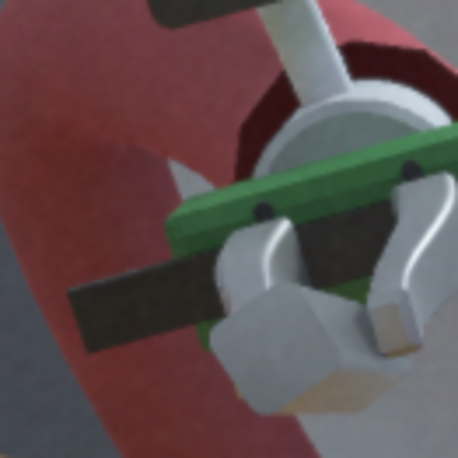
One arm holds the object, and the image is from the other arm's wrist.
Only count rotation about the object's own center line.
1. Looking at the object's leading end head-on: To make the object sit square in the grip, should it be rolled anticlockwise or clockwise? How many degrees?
19° clockwise
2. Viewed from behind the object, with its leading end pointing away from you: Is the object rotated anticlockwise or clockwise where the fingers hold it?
Clockwise
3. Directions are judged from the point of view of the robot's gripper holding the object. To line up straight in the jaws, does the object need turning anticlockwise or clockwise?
Anticlockwise
